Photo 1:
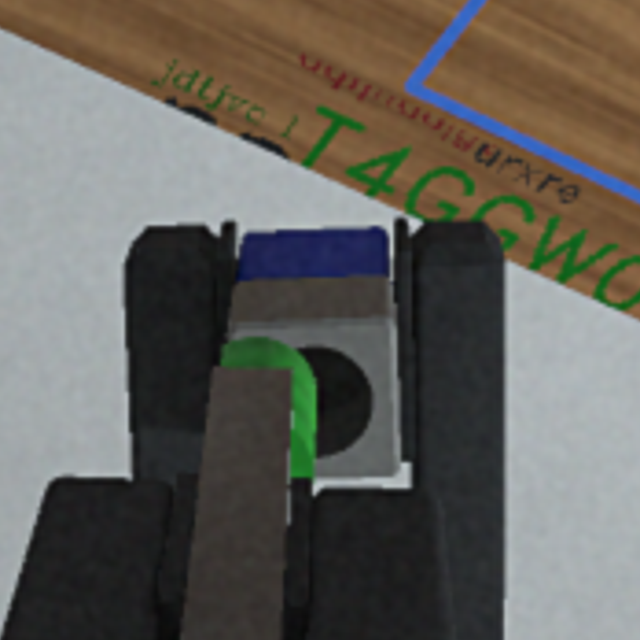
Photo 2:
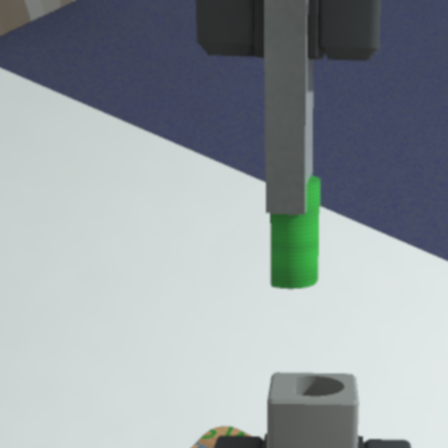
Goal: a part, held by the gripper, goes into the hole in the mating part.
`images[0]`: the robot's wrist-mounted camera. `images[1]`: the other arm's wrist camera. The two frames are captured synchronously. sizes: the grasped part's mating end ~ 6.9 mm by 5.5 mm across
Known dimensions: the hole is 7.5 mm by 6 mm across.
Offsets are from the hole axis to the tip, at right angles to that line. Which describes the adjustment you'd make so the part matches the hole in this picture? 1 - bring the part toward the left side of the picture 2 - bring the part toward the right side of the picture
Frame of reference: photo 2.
2
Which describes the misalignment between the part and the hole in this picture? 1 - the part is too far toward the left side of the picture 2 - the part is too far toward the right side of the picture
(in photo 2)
1
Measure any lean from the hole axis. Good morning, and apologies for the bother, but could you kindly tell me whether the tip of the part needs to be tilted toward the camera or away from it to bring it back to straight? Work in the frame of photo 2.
Toward
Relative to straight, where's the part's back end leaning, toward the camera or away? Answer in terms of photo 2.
It's leaning toward the camera.
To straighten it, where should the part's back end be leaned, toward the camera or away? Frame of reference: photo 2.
It should be leaned away from the camera.
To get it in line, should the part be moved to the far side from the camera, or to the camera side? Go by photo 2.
To the camera side, 4.8 mm.
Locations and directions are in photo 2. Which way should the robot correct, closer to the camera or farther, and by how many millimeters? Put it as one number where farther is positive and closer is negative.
-4.8 mm
